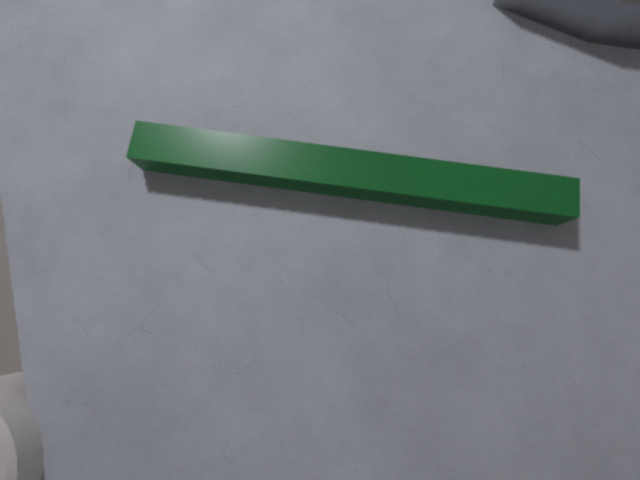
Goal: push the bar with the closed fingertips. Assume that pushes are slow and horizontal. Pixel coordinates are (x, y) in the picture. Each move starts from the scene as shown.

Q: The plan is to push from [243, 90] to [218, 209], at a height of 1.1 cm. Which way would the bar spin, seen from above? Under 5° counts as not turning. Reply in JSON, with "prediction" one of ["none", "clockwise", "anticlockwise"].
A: {"prediction": "anticlockwise"}

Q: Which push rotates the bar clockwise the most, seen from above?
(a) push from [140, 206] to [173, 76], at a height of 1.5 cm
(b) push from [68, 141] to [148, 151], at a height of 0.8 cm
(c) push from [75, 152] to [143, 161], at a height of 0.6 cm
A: (a)

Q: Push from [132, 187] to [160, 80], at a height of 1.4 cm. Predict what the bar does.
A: It slides, and turns clockwise by about 20° (seen from above).

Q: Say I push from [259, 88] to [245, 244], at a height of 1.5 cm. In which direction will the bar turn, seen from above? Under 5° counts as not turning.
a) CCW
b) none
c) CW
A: a

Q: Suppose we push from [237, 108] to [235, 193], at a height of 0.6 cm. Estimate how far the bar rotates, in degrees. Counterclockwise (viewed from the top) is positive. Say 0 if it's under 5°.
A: 17

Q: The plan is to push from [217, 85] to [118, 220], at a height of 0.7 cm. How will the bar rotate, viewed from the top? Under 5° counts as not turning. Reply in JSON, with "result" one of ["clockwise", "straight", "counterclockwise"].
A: {"result": "counterclockwise"}

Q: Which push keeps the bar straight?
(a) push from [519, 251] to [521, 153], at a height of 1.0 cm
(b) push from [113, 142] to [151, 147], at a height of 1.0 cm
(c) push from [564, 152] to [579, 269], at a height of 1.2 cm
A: (b)
